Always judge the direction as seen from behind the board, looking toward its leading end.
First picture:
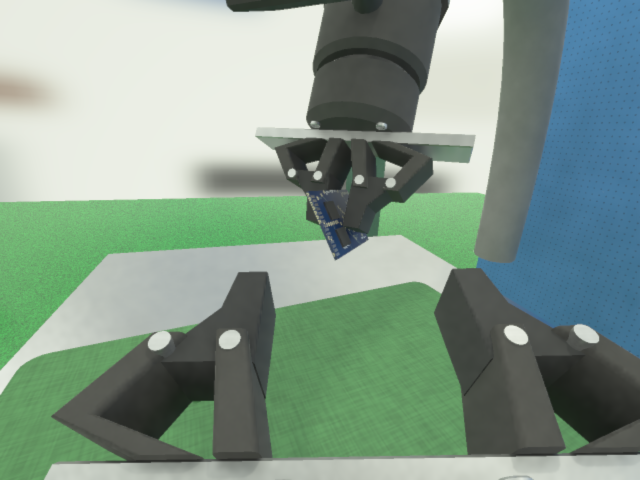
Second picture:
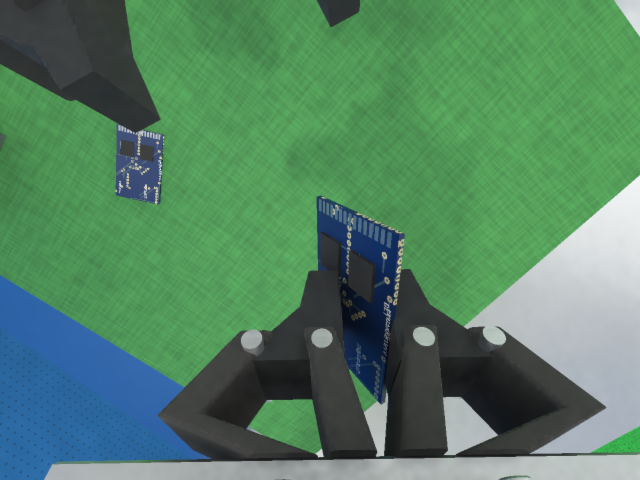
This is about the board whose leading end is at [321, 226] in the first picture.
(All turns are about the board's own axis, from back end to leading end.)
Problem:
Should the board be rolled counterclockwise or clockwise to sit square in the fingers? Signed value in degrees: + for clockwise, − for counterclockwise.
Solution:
-31
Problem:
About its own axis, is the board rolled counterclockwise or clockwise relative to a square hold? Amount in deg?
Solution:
Clockwise, 31 degrees
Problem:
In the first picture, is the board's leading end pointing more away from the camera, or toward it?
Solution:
Toward
